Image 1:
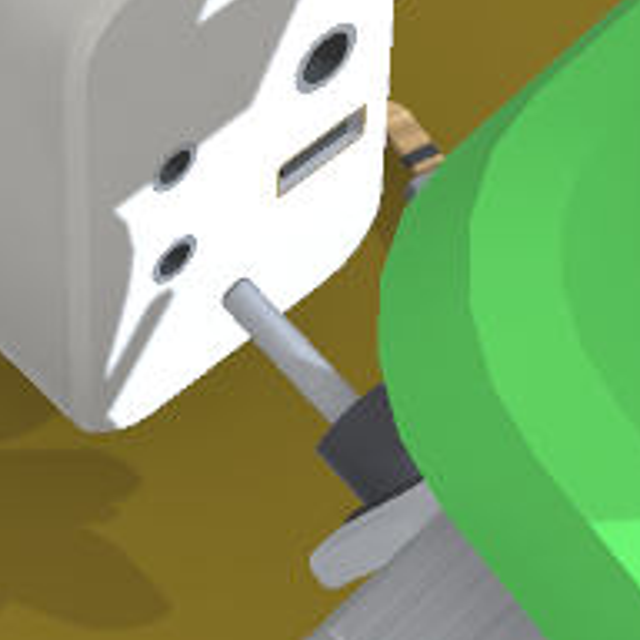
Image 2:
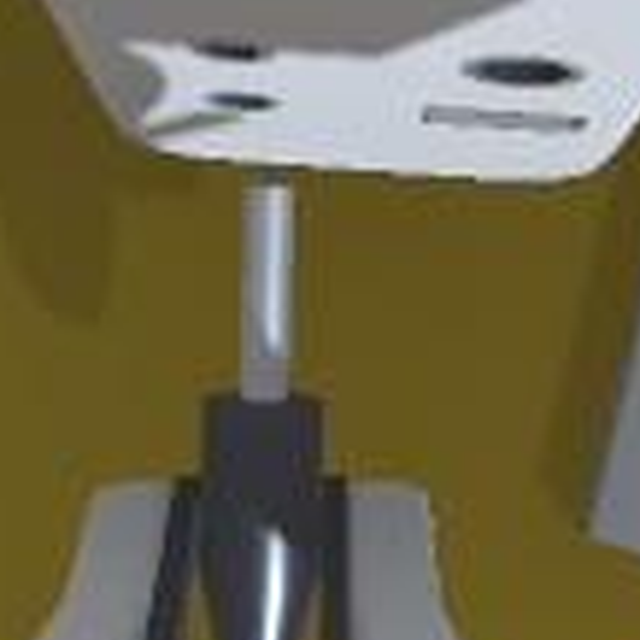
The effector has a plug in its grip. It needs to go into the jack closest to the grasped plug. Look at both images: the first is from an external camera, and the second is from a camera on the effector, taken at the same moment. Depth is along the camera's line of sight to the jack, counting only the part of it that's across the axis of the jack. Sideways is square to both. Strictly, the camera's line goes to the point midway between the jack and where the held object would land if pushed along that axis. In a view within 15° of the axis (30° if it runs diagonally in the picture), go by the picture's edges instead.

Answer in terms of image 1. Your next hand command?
Tilt the plug's rear end 5° toward the top of the picture and 15° toward the viewer, pivoting on its tip. Shift the plug 1.8 mm toward the bottom of the picture and 2.3 mm toward the viewer. Then push it straight in.
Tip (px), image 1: (231, 288)
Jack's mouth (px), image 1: (174, 259)
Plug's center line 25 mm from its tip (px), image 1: (398, 467)
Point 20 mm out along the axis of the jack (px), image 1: (306, 380)
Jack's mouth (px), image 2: (242, 101)
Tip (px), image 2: (269, 179)
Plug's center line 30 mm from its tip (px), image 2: (259, 549)
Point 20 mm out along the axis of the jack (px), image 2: (220, 350)
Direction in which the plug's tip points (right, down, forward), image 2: [0.03, -1.00, -0.02]
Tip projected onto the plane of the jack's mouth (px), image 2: (275, 107)
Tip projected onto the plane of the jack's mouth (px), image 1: (193, 252)
